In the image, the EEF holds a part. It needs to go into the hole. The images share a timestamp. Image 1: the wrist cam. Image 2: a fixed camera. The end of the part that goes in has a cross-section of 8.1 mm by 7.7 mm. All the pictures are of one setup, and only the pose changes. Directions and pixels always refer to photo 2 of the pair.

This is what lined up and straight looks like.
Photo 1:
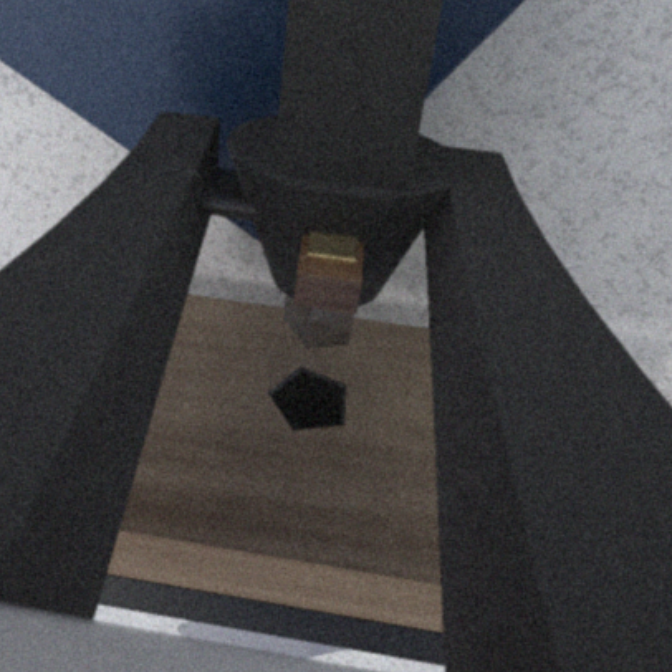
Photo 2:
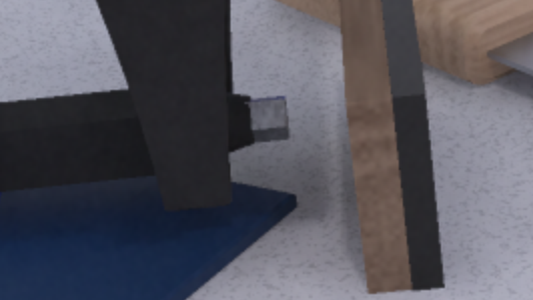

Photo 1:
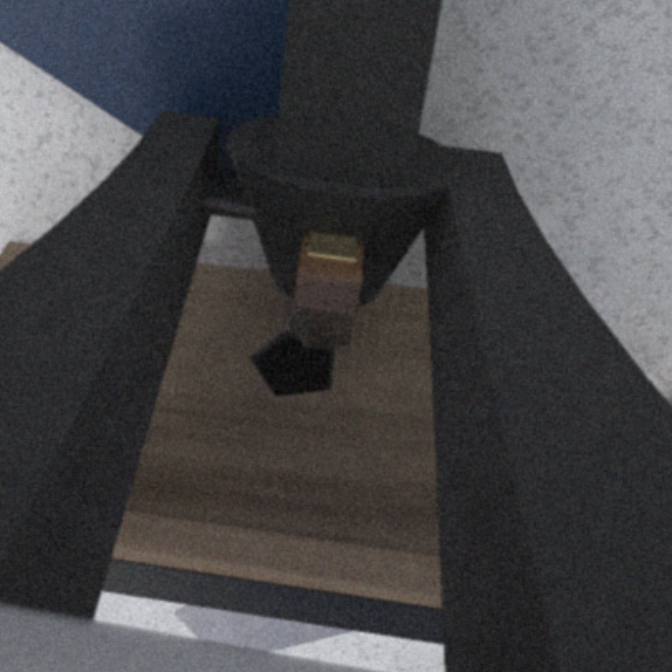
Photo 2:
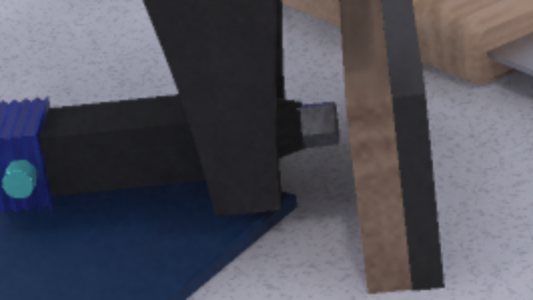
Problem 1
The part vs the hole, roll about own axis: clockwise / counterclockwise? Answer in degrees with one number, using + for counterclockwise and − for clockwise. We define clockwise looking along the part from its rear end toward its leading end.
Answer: 0
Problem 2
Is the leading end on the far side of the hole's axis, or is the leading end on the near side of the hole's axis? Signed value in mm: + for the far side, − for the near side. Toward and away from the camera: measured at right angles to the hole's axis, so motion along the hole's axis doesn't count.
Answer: 3.6
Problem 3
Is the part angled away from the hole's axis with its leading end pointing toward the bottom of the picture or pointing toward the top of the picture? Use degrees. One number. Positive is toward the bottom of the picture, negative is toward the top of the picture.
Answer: 0
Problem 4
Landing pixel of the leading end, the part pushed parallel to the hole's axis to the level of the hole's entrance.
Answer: (352, 119)
